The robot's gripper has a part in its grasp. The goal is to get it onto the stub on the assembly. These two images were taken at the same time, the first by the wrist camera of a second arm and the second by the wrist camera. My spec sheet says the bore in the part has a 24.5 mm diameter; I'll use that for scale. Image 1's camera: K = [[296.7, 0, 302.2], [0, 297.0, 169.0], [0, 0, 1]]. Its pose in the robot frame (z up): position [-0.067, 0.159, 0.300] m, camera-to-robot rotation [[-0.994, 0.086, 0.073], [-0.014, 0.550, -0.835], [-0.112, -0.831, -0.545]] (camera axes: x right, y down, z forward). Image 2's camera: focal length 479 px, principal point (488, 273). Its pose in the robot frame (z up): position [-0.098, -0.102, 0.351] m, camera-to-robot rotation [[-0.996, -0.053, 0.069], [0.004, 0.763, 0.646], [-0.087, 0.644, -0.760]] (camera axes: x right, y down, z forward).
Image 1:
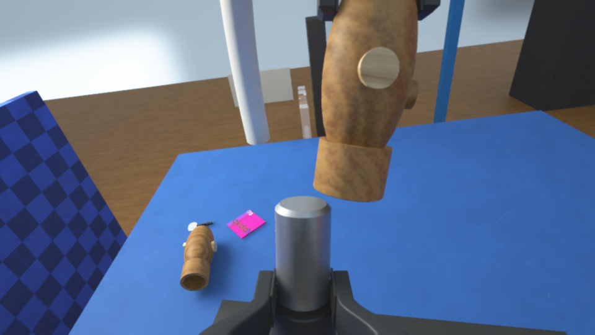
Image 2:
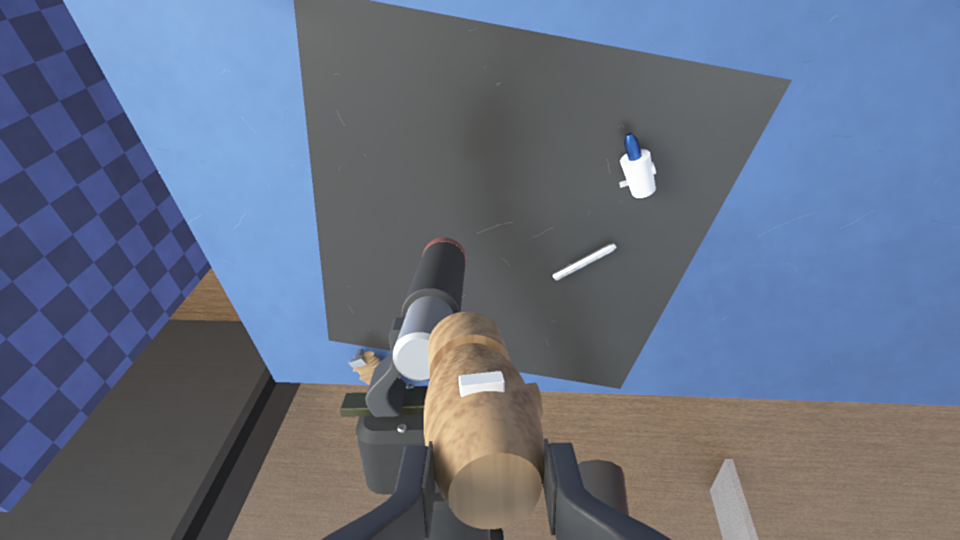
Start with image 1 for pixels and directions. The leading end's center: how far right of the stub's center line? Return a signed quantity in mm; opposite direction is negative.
19.5
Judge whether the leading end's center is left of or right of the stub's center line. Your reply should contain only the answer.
right
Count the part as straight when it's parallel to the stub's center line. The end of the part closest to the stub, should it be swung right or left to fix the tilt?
It should be swung right.
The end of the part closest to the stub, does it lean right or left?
It leans left.
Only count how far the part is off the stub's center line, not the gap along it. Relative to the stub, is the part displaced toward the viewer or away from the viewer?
Away from the viewer
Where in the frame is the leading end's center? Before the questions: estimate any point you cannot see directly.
(347, 190)
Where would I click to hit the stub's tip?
(303, 203)
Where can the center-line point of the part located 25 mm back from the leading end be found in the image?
(356, 135)
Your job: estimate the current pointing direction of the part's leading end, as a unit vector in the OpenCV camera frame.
[-0.12, 0.97, 0.21]
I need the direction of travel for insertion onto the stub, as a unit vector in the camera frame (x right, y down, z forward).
[0.00, 0.98, 0.21]
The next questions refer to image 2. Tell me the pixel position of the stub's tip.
(420, 359)
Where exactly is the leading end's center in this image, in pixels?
(465, 345)
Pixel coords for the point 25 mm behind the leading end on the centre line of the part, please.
(472, 376)
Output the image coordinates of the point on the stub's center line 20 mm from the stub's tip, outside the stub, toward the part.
(414, 384)
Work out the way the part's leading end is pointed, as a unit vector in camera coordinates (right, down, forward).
[-0.14, -0.32, 0.94]
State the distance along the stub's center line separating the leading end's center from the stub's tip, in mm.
3.3
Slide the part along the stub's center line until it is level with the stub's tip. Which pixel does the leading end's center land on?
(465, 342)
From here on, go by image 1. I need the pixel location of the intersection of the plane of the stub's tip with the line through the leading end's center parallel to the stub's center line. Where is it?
(347, 197)
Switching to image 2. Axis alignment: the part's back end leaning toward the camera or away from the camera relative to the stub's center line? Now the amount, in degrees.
1.4° toward
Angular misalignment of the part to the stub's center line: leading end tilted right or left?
left
